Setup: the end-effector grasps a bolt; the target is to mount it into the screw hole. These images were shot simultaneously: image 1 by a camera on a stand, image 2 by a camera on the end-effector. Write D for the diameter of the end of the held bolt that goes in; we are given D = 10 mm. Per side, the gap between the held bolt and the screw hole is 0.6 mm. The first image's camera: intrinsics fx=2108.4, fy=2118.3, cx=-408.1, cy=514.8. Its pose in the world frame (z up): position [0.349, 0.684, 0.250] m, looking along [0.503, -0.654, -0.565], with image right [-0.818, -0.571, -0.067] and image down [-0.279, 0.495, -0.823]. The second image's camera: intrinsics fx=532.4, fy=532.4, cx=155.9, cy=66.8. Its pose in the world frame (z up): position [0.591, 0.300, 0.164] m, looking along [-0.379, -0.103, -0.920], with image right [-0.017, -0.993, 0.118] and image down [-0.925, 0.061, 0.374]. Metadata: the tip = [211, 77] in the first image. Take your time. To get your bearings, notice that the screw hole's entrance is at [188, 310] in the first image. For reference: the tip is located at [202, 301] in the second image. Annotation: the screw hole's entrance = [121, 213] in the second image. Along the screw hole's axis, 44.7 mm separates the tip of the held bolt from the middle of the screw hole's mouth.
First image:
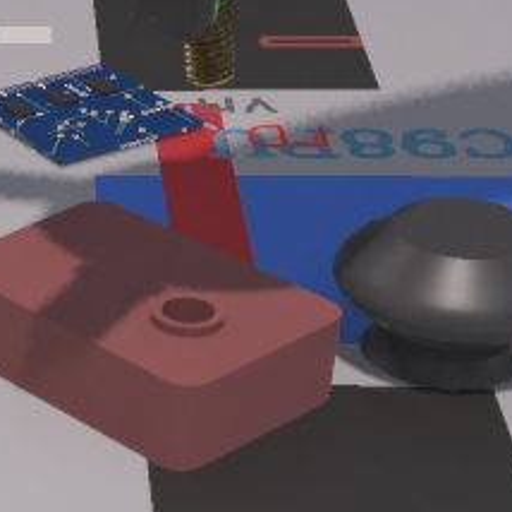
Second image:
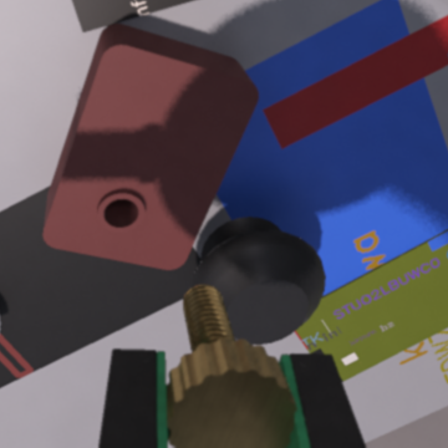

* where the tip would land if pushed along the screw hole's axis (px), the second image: [174, 192]

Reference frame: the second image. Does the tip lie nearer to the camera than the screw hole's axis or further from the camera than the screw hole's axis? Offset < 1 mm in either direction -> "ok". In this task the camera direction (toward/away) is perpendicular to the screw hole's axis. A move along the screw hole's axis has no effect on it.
nearer

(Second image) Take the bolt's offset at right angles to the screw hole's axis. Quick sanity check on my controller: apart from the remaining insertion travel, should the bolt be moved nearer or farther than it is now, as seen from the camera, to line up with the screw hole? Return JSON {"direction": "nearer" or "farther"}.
{"direction": "farther"}

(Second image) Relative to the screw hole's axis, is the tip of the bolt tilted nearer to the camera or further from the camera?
further

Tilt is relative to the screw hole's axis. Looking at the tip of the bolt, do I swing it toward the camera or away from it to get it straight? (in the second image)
Toward
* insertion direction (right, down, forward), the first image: [0.07, 0.82, 0.56]
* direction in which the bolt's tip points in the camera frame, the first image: [0.21, 0.84, 0.50]
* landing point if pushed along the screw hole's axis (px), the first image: [190, 269]
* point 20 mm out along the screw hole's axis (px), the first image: [196, 225]
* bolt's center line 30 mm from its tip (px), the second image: [228, 406]
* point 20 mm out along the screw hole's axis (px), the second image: [125, 257]
